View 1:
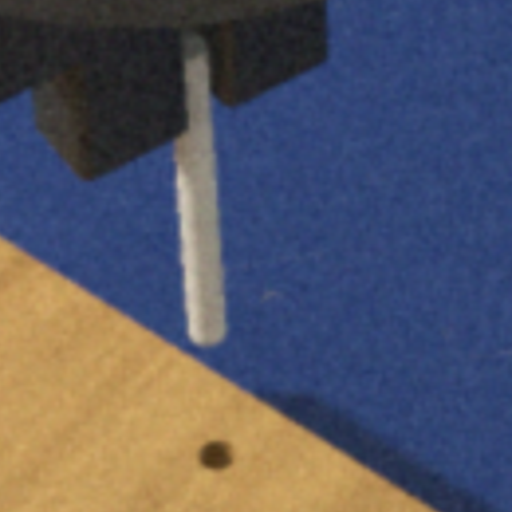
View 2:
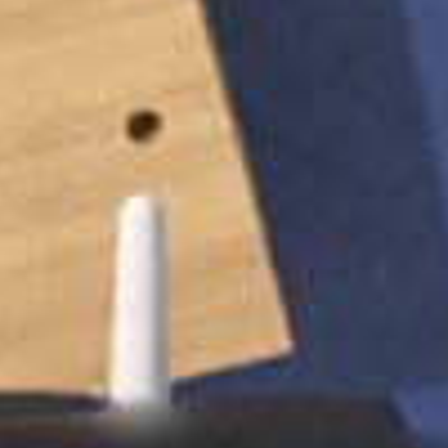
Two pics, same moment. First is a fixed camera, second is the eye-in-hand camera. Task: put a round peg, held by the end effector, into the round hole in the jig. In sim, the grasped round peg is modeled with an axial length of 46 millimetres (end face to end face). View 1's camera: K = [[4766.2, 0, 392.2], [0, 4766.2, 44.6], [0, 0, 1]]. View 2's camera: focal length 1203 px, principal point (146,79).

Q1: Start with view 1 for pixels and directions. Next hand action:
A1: It's lined up and straight, so guide it straight in.
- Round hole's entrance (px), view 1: (216,455)
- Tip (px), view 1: (207,331)
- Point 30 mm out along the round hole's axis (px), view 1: (204,285)
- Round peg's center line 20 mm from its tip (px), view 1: (199,213)
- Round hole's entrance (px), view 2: (144,127)
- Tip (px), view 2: (143,215)
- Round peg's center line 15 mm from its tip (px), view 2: (142,297)
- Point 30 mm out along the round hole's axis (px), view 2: (143,254)
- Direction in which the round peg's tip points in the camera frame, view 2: [0.00, -0.33, 0.94]
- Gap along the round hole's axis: 22 mm
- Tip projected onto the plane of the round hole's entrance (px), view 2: (144,127)
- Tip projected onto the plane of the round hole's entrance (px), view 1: (217,455)
